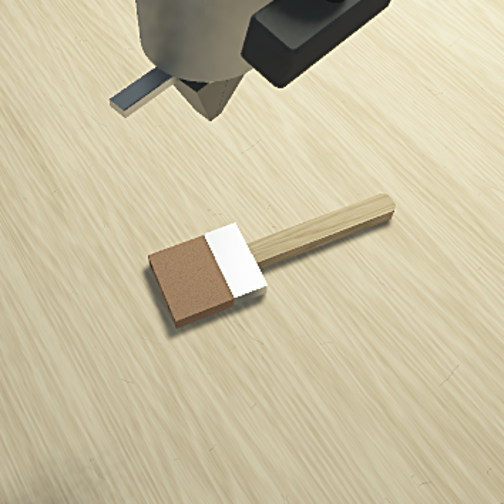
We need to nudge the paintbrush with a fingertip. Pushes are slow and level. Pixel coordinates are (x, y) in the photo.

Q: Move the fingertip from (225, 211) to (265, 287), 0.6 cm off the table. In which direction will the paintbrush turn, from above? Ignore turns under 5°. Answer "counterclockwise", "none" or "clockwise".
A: counterclockwise
